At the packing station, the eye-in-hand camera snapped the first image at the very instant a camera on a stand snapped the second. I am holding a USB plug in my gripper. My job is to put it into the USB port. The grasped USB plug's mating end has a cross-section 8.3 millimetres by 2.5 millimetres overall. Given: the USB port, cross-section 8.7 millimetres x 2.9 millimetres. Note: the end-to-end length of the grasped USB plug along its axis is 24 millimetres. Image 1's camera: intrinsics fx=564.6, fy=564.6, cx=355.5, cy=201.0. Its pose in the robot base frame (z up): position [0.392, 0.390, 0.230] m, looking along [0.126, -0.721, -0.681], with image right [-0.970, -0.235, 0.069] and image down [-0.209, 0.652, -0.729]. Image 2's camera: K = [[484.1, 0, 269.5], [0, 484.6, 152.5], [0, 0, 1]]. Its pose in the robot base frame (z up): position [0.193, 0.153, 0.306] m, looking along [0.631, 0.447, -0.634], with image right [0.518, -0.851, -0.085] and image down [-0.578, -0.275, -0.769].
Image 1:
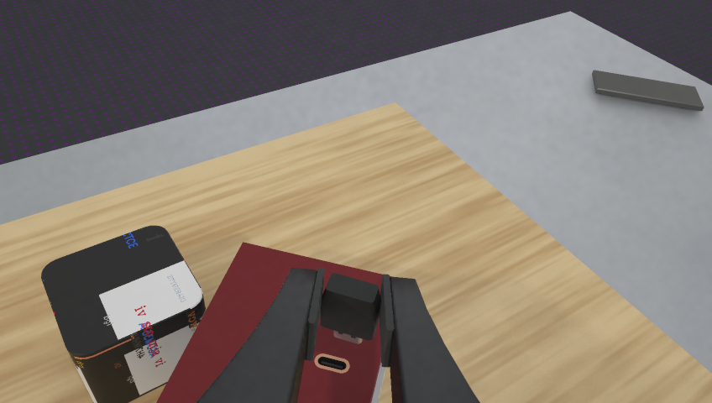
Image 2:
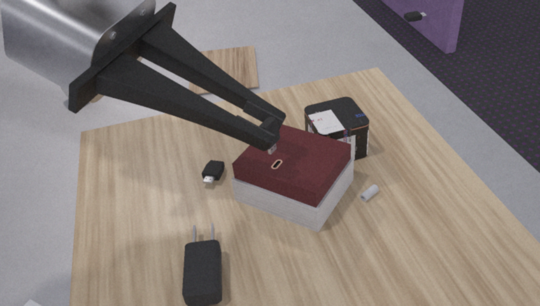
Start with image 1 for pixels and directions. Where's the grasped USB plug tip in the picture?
(347, 337)
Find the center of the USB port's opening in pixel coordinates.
(332, 363)
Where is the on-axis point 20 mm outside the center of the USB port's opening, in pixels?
(334, 324)
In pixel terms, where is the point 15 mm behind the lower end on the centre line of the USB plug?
(350, 308)
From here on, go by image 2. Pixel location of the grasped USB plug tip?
(272, 151)
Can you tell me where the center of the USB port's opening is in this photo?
(276, 164)
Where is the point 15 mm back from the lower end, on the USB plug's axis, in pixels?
(269, 133)
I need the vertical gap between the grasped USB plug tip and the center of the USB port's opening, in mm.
15 mm
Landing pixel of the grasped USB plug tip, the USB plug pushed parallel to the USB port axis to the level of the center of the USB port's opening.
(274, 167)
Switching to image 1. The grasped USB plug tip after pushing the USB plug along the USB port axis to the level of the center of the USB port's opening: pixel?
(344, 365)
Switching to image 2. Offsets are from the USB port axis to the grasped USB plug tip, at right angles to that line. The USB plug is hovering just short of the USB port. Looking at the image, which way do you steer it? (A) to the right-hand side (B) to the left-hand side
A
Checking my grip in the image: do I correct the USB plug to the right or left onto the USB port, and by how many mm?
Right, 2 mm
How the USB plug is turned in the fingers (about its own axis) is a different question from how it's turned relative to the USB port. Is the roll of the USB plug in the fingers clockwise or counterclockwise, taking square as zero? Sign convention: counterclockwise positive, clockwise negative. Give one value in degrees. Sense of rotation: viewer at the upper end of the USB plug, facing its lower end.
-13.7
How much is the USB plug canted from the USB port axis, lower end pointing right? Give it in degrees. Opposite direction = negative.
3.3
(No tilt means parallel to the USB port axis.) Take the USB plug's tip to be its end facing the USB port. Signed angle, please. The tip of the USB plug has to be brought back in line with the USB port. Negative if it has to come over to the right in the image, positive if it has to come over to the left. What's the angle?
3.3°
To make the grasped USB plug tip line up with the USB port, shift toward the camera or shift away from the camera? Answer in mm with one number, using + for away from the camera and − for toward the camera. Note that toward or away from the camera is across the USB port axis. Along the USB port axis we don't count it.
3
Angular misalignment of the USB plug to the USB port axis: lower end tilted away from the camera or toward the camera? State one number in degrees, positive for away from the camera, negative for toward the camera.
-2.1
